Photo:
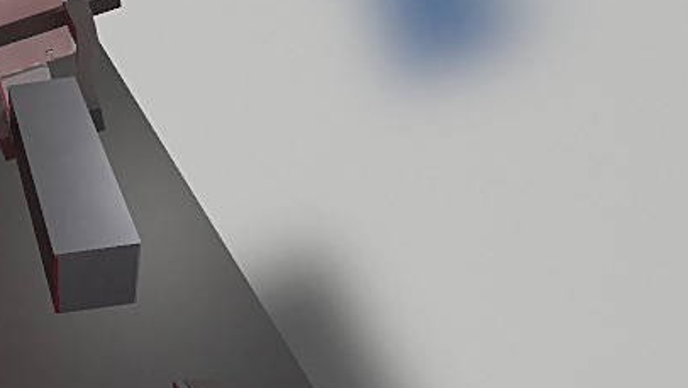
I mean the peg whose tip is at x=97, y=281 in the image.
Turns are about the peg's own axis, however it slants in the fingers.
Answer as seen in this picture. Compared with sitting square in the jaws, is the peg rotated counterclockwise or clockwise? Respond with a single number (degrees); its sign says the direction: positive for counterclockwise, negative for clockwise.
-11
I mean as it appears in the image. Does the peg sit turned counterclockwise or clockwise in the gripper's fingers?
clockwise
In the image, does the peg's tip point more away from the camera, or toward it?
toward
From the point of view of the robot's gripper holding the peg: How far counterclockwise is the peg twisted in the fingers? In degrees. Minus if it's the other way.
11
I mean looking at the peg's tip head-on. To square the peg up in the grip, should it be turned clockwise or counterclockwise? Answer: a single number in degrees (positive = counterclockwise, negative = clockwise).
11
